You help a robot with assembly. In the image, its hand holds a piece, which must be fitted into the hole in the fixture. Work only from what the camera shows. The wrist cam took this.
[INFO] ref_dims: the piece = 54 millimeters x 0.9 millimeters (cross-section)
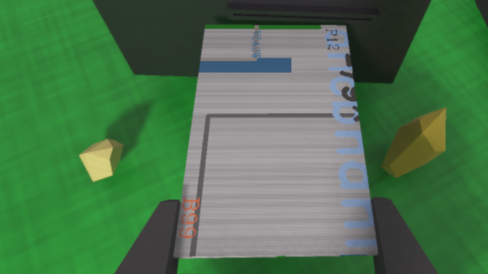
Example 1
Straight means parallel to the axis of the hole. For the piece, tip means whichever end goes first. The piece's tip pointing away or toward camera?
away
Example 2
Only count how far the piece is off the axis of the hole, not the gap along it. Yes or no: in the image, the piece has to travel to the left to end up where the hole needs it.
No
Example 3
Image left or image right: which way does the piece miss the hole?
Image left
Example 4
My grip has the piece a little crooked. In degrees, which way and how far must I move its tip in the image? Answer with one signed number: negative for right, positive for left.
-2.4°
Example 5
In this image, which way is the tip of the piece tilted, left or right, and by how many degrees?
Left, 2.4 degrees
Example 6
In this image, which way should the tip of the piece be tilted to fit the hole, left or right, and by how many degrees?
Right, 2.4 degrees
